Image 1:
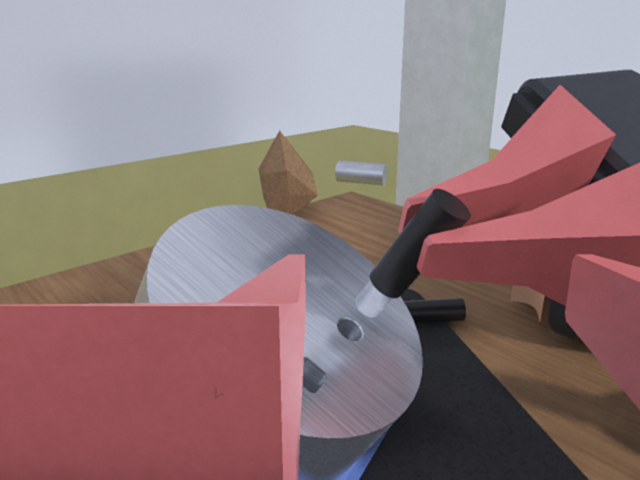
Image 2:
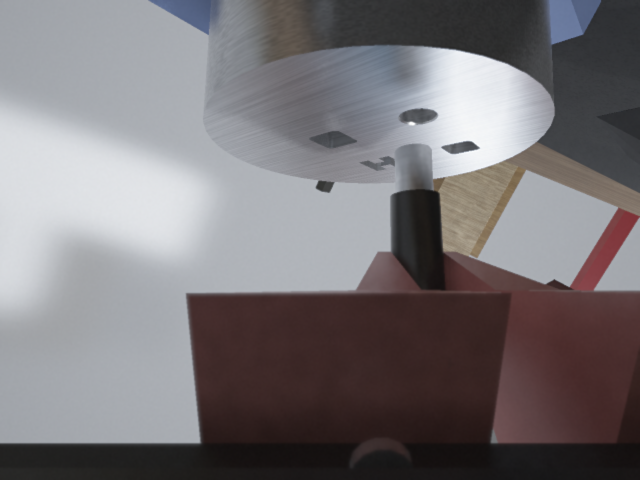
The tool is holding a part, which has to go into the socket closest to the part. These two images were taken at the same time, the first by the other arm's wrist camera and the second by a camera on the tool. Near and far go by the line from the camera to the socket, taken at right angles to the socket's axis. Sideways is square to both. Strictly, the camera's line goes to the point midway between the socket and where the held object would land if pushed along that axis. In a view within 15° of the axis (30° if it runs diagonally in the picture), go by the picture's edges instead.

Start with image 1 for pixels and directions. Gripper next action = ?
Swing the part's back end 2° left, pivoting on its tip. Shift the part 2 mm towards the camera. Then slide it straight in.
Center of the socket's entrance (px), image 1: (350, 329)
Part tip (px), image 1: (366, 306)
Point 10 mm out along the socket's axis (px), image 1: (365, 308)
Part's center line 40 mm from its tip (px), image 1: (443, 213)
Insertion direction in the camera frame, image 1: [-0.43, 0.72, 0.54]
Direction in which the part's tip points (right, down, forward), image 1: [-0.46, 0.69, 0.55]
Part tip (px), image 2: (412, 150)
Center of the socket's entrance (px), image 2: (418, 116)
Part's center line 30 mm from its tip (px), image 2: (417, 277)
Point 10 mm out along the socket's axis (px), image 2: (418, 156)
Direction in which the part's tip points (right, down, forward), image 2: [0.00, -0.99, 0.16]
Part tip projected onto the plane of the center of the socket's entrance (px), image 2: (413, 113)
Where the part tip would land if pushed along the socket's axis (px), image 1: (353, 325)
